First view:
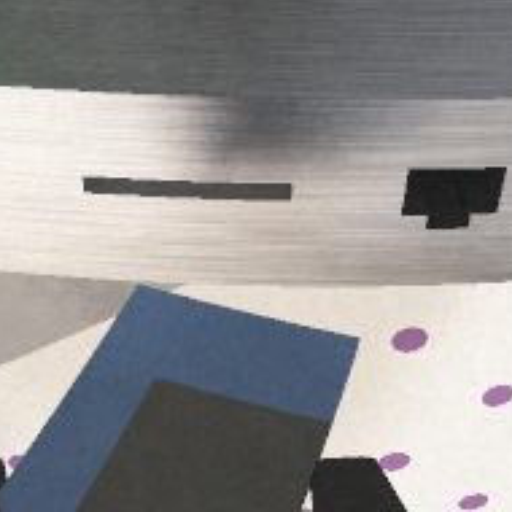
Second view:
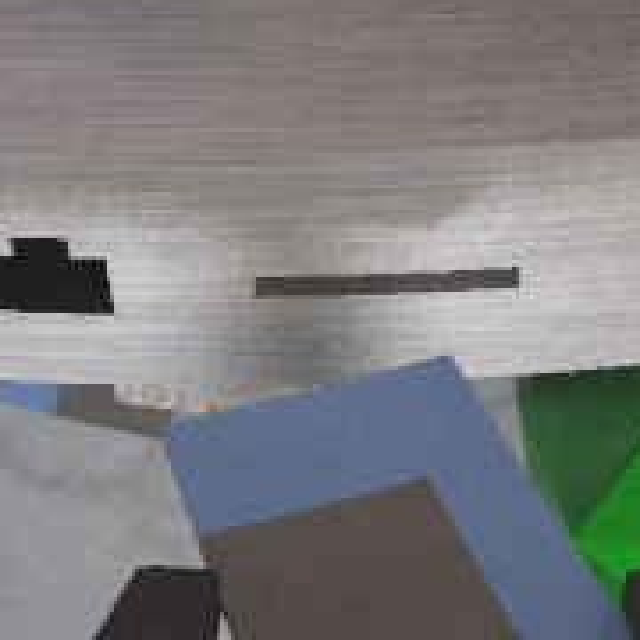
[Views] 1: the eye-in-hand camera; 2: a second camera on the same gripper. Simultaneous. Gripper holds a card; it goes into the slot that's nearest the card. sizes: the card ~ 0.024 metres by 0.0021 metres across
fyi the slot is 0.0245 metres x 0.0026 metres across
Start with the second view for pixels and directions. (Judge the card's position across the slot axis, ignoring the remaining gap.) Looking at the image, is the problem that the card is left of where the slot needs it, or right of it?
It's left of it.
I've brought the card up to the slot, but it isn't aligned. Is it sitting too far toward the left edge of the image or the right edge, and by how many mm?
The left edge, 7.1 mm
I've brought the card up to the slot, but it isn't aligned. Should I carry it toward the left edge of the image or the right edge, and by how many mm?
The right edge, 7.1 mm
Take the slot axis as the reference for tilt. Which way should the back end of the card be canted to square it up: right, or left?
It should be canted left.
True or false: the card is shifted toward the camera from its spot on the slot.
True
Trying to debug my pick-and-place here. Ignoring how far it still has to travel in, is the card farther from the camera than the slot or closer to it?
Closer
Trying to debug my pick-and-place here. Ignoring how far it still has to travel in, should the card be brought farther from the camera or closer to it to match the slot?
Farther
